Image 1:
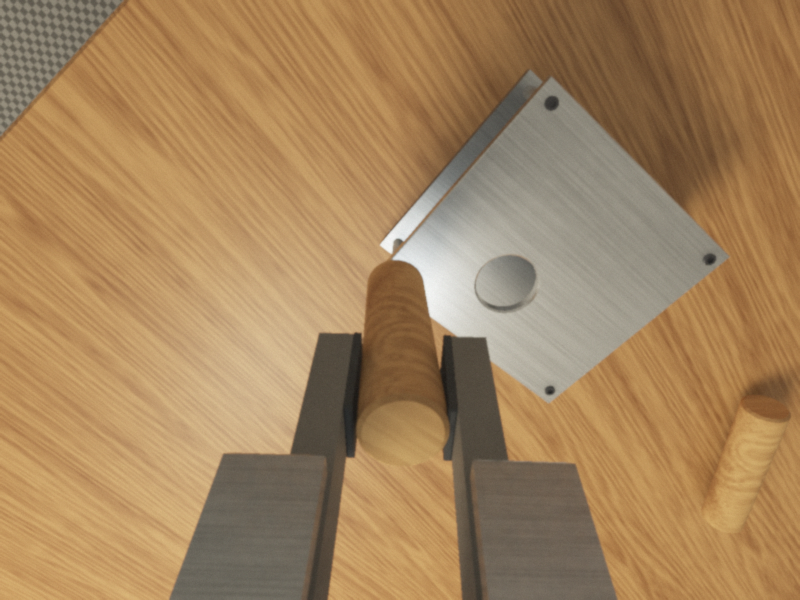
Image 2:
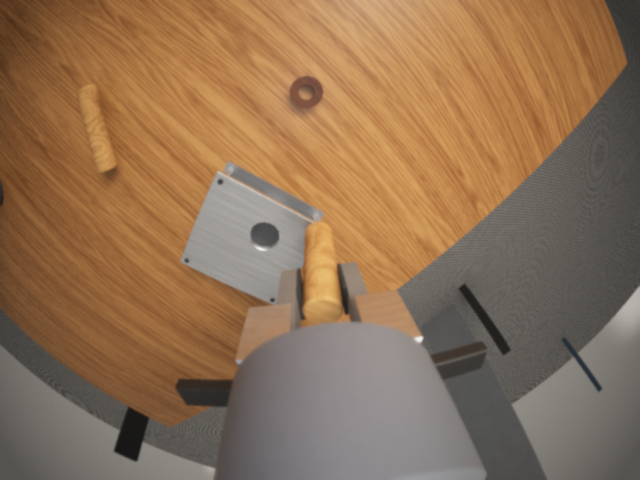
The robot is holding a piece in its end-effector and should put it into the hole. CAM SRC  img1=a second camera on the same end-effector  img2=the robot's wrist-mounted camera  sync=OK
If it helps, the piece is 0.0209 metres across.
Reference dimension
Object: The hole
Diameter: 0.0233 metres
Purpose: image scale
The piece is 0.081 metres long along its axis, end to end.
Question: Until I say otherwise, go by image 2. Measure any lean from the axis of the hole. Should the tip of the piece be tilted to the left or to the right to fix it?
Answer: The tip should be tilted to the left.
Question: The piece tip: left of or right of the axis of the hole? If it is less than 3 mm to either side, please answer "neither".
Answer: Right
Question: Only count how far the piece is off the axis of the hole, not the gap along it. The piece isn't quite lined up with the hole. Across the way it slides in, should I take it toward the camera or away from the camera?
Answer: away
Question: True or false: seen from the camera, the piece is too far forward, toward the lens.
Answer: True
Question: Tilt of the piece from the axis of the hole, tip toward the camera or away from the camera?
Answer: Toward
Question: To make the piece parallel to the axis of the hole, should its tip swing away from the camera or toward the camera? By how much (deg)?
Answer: Away, 2°
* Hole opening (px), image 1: [507, 284]
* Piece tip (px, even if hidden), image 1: [395, 285]
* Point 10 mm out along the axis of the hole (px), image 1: [511, 296]
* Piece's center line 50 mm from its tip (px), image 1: [399, 358]
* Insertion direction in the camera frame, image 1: [0.02, -0.48, 0.88]
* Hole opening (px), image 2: [264, 236]
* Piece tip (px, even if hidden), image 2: [318, 233]
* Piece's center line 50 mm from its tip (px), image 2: [320, 275]
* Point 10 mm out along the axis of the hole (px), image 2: [263, 243]
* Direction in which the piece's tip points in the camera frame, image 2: [-0.04, -0.52, 0.85]
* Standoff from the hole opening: 4.5 mm
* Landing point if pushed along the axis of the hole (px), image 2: [318, 230]
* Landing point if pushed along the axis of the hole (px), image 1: [396, 279]
